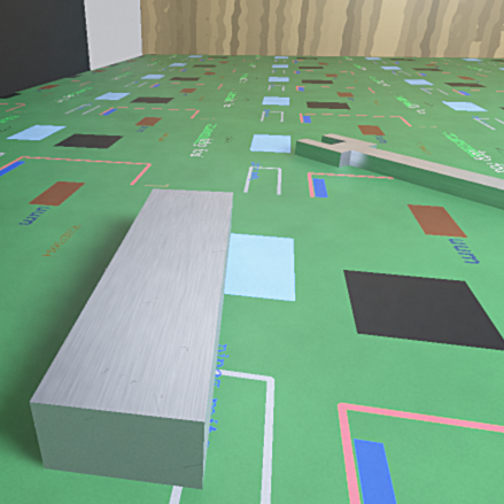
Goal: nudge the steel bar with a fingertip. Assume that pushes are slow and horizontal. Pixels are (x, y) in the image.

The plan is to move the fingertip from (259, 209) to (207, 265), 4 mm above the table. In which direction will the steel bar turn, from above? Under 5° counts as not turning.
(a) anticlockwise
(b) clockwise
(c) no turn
a
